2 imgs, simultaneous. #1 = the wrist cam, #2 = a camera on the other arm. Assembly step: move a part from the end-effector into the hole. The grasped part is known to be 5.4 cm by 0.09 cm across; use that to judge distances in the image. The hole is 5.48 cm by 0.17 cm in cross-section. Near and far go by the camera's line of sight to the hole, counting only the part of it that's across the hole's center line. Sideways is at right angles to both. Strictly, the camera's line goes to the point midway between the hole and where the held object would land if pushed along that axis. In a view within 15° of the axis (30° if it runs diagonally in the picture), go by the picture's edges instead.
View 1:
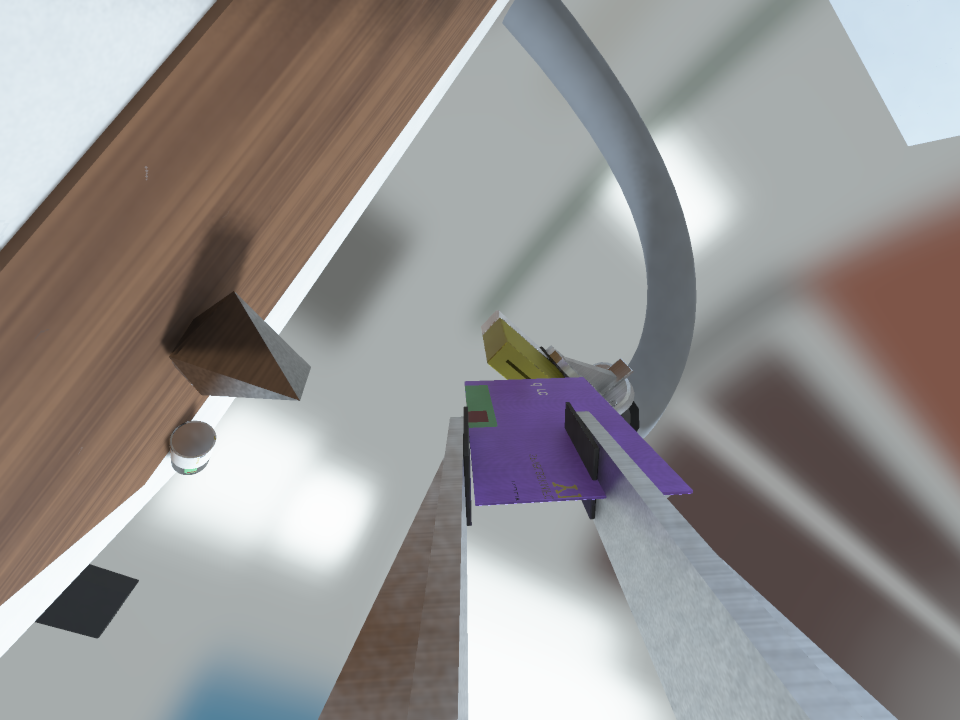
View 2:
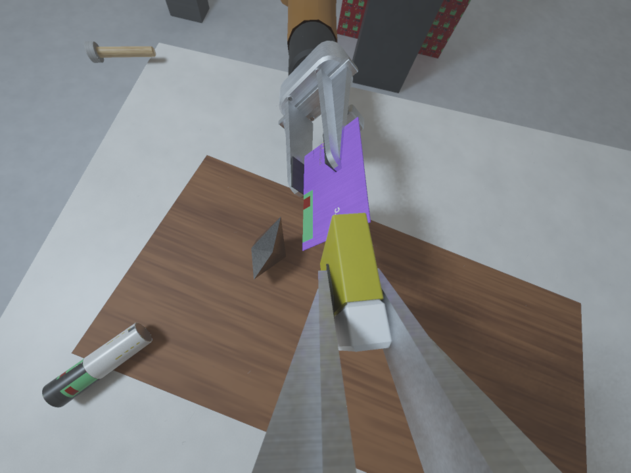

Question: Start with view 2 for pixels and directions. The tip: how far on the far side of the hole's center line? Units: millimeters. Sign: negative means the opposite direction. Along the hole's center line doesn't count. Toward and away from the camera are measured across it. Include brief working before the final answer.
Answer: View 2: tip at (333, 237), hole at (338, 243)
View 1: tip at (524, 379), hole at (546, 393)
Let g be the gap along the axis, d the offset away from view 2's camera, and s the offset to the right in view 2
s ≈ -2.3 mm
In view 2 it looks 3.8 mm out along the axis: 0.94 g - 0.35 d = 3.8
In view 1 it looks -9.5 mm out along the axis: 0.53 g - 0.83 d - 0.19 s = -9.5
Solving: g = 11.2 mm, d = 19.1 mm
So: 19.1
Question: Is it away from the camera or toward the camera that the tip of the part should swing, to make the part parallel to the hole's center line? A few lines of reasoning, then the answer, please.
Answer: Tip at (333, 237)
50 mm back along its center line: (330, 174)
If it were straight, that would be at (323, 171)
The difference has a component of 4.3 px away from the camera
At about 0.87 px/mm, that's 4.3 / 0.87 = 4.9 mm
Its tail end leans asin(4.9 / 50) = 6° that way, so its tip points toward the camera
So: Away
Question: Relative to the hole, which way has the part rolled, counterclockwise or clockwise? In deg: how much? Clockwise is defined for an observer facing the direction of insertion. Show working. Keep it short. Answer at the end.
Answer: Across its tip, its midline runs from (304, 250) to (368, 223)
Matched to the hole, that would run from (329, 254) to (338, 215)
So it's rolled about 43° counterclockwise
So: 43 degrees counterclockwise
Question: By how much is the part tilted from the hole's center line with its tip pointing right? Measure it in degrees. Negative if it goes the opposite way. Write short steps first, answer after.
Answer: Tip at (333, 237)
50 mm back along its center line: (330, 174)
If it were straight, that would be at (323, 171)
The difference has a component of 6.5 px right
At about 1.44 px/mm, that's 6.5 / 1.44 = 4.5 mm
Its tail end leans asin(4.5 / 50) = 5° that way, so its tip points left
So: -5
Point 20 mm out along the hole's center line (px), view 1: (555, 415)
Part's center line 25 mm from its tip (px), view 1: (535, 401)
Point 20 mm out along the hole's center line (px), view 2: (333, 210)
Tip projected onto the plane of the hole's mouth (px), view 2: (335, 255)
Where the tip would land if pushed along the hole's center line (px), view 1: (520, 369)
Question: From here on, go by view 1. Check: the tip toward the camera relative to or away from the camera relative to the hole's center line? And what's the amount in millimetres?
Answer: 17.8 mm toward
